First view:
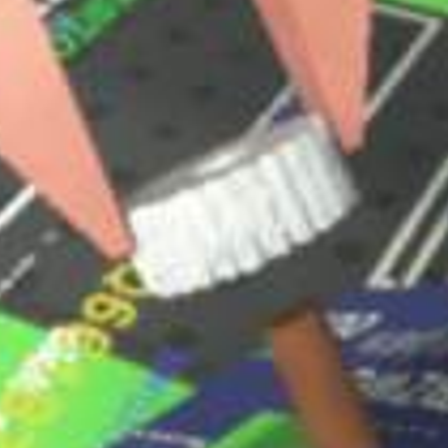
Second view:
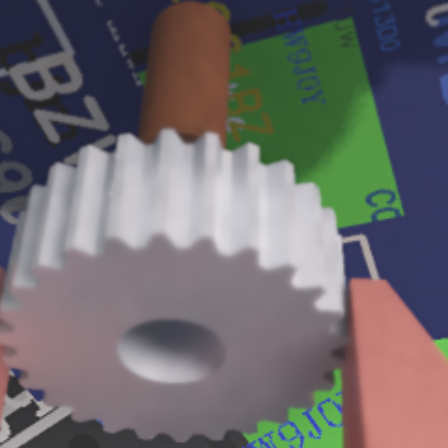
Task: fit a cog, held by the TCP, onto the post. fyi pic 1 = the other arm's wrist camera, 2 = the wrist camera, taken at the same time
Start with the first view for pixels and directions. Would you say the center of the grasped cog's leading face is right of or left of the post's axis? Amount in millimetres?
0.6 mm left

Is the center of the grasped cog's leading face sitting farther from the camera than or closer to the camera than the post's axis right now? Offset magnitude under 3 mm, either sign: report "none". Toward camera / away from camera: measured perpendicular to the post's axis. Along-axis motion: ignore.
none

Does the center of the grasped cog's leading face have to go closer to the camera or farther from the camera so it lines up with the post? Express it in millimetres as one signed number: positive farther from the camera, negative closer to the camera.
-1.2

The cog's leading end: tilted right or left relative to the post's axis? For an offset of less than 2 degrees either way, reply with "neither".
neither
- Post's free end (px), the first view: [291, 315]
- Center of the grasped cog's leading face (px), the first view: [253, 241]
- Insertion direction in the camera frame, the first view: [0.39, 0.91, 0.12]
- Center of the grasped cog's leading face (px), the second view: [177, 252]
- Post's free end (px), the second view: [180, 162]
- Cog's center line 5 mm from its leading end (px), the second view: [174, 300]
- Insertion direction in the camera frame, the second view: [0.07, -0.76, 0.64]
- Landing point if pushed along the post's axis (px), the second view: [184, 173]
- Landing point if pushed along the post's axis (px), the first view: [285, 315]
